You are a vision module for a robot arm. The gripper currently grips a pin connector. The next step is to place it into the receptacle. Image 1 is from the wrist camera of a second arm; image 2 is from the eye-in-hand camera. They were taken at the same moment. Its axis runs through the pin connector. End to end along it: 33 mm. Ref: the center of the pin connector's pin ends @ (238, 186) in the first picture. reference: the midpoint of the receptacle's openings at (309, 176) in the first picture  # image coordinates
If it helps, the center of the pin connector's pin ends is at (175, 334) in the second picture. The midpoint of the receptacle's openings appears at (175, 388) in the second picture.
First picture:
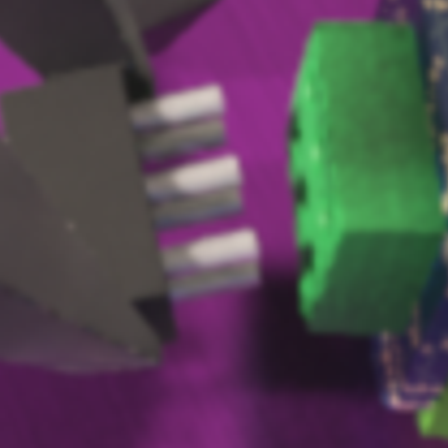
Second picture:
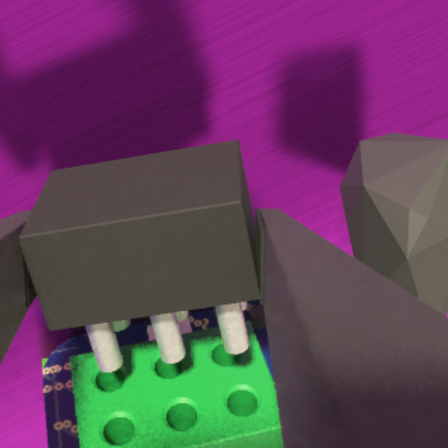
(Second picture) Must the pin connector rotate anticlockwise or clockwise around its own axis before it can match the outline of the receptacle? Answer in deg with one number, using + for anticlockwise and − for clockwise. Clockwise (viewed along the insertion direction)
+14
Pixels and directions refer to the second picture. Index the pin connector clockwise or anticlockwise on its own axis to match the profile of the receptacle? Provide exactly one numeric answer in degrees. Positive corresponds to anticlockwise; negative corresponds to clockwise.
+14
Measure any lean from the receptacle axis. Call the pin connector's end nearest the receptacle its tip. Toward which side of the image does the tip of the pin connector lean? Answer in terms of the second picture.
Right
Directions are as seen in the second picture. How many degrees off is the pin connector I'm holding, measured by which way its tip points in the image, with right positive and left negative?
10°
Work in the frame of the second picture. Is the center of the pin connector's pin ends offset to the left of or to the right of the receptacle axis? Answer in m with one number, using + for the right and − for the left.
+0.0005
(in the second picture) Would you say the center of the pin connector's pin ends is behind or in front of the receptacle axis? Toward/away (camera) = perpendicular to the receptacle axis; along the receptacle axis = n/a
Behind
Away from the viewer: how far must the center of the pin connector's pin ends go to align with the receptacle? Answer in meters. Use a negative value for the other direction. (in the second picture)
-0.0049
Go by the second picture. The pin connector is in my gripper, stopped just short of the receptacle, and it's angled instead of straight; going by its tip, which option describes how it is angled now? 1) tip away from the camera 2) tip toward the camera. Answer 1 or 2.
2
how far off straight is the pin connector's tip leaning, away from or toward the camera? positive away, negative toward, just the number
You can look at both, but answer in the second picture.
-12°
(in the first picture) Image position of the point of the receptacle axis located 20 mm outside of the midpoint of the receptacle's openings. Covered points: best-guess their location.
(178, 172)
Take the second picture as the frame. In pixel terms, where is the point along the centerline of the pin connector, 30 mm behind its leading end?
(140, 199)
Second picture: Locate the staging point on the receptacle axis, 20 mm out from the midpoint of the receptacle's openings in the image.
(171, 317)
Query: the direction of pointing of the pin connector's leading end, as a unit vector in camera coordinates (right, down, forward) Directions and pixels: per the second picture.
[0.18, 0.90, 0.39]
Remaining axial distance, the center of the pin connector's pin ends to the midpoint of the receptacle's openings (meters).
0.0100 m
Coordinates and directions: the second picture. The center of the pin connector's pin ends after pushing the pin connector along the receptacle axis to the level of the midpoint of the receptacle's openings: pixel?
(176, 367)
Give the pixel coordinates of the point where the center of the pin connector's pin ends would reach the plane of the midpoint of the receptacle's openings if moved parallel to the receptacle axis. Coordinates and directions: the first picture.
(303, 187)
